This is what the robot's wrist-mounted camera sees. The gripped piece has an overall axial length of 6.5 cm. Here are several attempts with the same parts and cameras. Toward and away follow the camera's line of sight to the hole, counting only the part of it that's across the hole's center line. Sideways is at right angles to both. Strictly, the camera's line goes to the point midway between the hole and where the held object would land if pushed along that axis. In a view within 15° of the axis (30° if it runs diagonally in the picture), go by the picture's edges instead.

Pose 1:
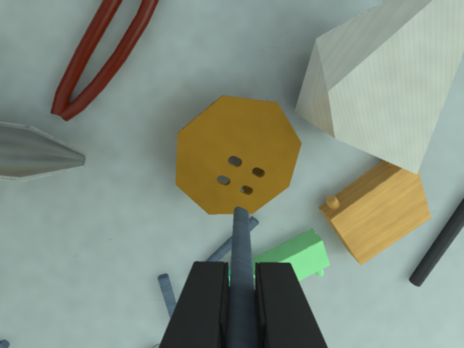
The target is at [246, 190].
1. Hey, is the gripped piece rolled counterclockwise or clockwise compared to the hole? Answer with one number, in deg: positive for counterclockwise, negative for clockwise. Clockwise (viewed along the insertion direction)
4
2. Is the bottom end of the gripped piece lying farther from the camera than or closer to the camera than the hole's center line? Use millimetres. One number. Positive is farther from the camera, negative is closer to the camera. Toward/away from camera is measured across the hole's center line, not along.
1
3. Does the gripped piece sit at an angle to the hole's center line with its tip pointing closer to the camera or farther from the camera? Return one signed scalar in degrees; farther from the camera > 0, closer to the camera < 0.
14
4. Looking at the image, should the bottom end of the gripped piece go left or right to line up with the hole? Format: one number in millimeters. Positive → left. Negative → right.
-7
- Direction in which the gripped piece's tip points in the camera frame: [0.05, -0.28, 0.96]

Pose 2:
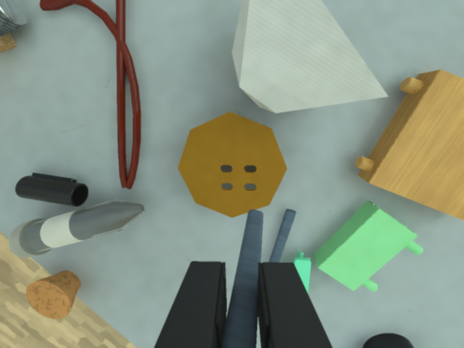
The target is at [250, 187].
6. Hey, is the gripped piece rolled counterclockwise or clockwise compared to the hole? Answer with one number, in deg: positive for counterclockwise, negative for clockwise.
-12
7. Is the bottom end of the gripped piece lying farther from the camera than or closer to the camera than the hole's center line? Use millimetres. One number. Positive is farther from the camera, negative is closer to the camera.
2
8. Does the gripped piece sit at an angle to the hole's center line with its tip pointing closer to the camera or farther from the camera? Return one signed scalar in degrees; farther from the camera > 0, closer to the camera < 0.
1
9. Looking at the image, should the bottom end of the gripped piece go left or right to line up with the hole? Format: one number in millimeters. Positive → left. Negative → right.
3
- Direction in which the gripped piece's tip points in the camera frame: [0.18, -0.26, 0.95]
